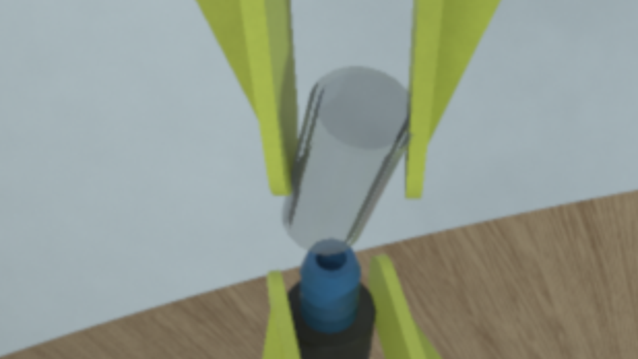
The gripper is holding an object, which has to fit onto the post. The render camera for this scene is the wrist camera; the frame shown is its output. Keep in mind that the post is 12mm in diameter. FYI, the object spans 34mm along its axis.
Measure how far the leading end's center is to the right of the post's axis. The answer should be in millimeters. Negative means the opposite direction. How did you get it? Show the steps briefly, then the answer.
Leading end at (323, 216), post at (331, 258)
Gap along the axis ≈ 11.8 mm
Pushed straight on, it lands at (322, 256)
Its miss has a component of 8.7 px to the left
Scale that way ≈ 5.34 px/mm
Offset = 8.7 / 5.34 = 1.6 mm
Answer: -1.6
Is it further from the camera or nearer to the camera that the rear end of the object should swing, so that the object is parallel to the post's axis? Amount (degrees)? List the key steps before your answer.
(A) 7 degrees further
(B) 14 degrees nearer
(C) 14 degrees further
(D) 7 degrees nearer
Leading end at (323, 216)
30 mm back along its center line: (357, 125)
If it were straight, that would be at (326, 83)
The difference has a component of 34.0 px nearer to the camera
At about 4.61 px/mm, that's 34.0 / 4.61 = 7.4 mm
Its rear end leans asin(7.4 / 30) = 14° that way, so its leading end points further from the camera
Answer: C
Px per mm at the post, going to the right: 5.3
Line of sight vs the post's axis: 36 degrees
